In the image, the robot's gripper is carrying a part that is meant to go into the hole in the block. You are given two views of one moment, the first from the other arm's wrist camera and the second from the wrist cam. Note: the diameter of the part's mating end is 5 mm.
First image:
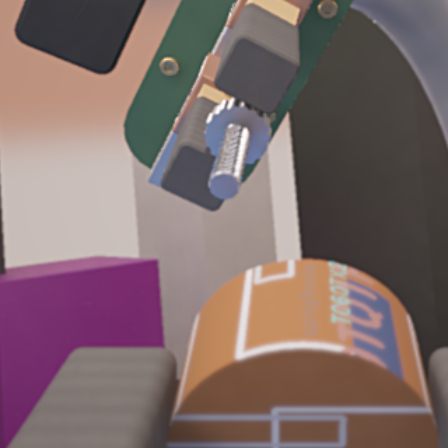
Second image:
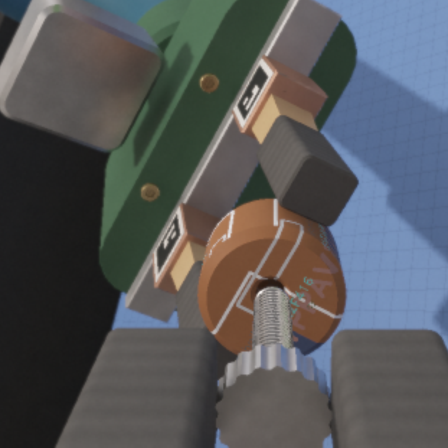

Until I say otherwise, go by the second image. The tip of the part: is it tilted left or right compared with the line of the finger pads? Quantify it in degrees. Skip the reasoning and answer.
0°

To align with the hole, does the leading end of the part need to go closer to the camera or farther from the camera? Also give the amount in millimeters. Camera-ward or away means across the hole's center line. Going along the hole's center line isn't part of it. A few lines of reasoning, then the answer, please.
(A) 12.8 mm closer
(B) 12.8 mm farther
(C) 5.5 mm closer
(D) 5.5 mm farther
The second image: tip at (272, 302), hole at (270, 294)
The first image: tip at (224, 186), hole at (296, 340)
Let g be the gap along the axis, d the offset away from the second image's camera, and s the offset to the right in the second image
s ≈ 0.3 mm
In the second image it looks 1.1 mm out along the axis: 0.44 g + 0.9 d = 1.1
In the first image it looks 22.8 mm out along the axis: 0.64 g - 0.36 d - 0.67 s = 22.8
Solving: g = 28.7 mm, d = -12.8 mm
=> B

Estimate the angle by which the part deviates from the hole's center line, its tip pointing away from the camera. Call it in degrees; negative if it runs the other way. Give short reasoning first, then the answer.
If it were straight, the part would be seen about 27° from end-on
It's seen about 28° from end-on
Its rear end leans 28 - 27 = 1° farther from the camera, so its tip points closer to the camera
=> -1
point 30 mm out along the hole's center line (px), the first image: (298, 214)
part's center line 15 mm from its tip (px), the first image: (234, 147)
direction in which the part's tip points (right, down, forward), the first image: [-0.01, 0.39, -0.92]
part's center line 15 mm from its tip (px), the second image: (273, 367)
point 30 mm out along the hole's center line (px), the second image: (270, 396)
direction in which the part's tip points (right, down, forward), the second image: [0.02, -0.21, 0.98]
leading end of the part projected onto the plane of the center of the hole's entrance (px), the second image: (272, 225)
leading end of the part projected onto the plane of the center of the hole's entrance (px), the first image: (198, 299)
